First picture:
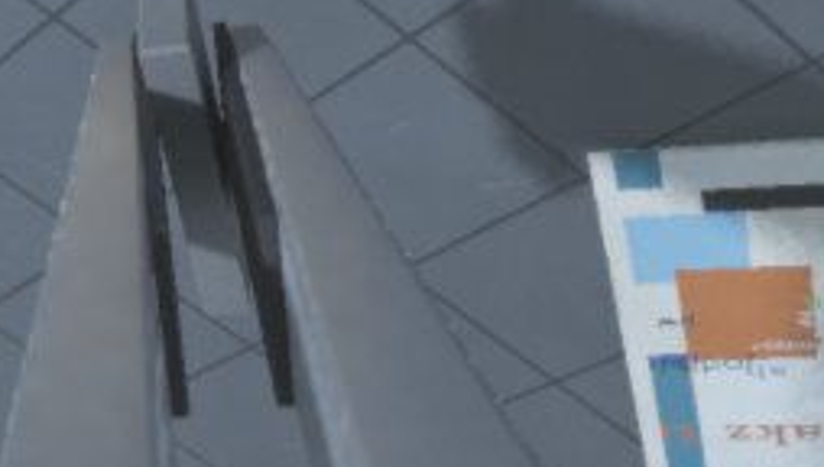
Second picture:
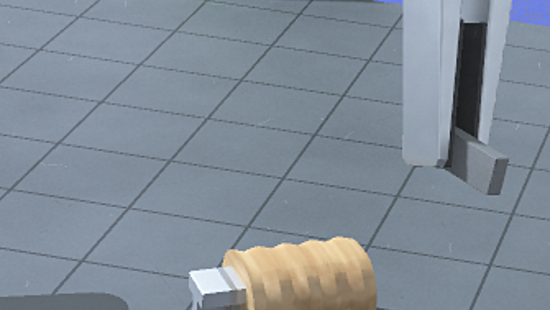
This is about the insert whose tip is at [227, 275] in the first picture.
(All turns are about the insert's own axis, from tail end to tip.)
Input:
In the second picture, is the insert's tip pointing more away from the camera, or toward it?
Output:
Toward
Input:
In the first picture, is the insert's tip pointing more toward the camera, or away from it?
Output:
Away
